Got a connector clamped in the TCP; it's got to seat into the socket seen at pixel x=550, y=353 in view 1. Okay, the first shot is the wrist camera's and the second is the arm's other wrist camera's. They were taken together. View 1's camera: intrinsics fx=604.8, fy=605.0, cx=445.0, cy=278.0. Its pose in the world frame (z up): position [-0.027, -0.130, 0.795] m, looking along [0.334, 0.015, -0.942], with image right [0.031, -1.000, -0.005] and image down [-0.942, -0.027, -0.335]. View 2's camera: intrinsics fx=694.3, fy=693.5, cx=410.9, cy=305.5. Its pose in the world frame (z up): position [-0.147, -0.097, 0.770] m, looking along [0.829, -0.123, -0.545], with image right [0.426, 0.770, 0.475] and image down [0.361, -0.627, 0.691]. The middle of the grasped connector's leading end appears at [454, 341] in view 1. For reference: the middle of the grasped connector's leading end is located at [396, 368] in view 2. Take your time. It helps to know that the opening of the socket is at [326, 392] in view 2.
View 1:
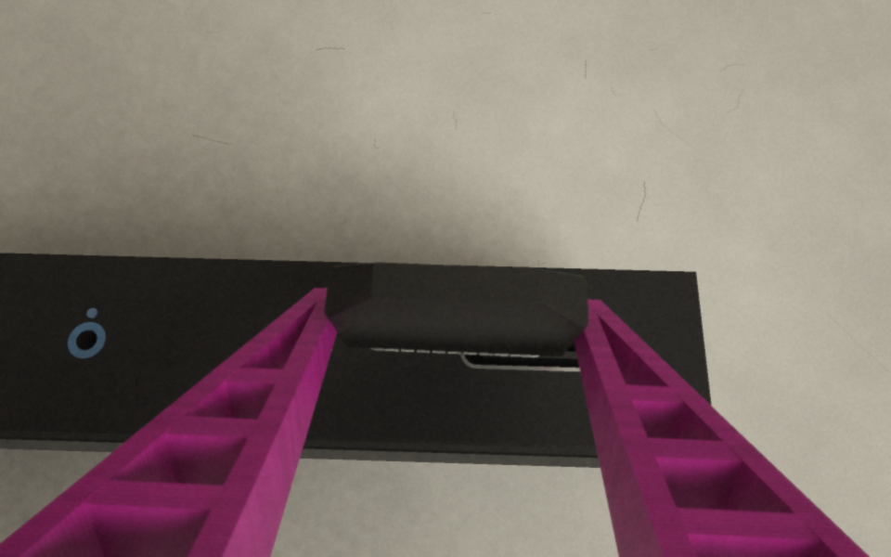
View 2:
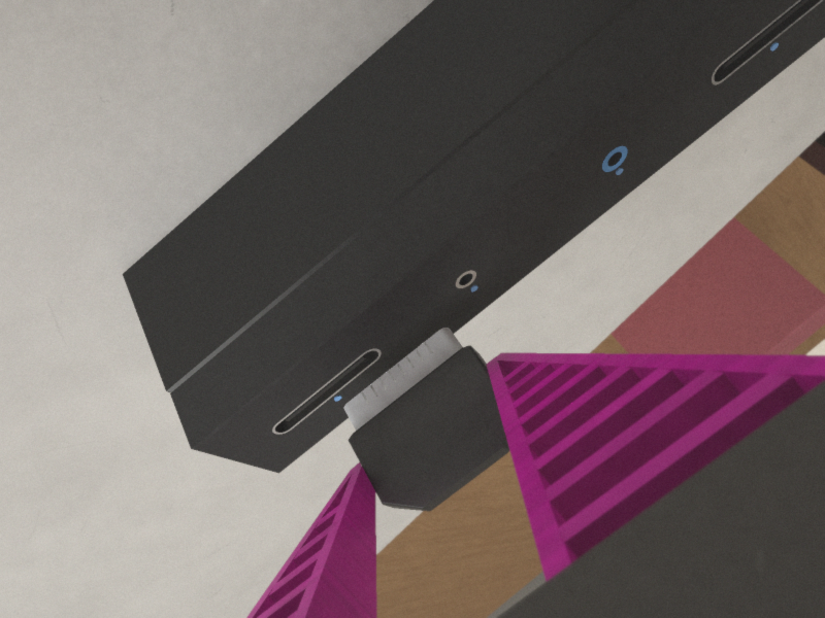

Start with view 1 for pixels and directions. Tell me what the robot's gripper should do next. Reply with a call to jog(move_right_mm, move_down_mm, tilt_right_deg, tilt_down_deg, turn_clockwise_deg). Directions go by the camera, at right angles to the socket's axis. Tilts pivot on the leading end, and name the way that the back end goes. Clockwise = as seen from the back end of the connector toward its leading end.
jog(18.7, 0.6, 0, 0, -1)
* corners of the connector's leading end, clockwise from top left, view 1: [368, 325], [543, 333], [543, 357], [366, 350]
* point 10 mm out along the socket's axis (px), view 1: [559, 341]
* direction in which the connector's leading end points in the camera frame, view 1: [0.00, 0.33, 0.94]
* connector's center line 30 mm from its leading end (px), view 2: [458, 468]
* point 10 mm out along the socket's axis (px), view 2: [343, 422]
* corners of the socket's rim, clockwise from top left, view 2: [271, 429], [371, 348], [381, 355], [284, 433]
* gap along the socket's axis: 7.5 mm
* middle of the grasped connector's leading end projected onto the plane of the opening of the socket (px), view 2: [382, 346]
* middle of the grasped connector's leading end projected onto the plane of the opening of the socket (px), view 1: [454, 350]
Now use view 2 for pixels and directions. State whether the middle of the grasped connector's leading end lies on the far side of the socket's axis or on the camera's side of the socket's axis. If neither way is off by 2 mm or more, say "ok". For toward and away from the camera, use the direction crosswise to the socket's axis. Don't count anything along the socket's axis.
camera's side
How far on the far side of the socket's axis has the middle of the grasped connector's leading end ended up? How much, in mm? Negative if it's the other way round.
-5.3
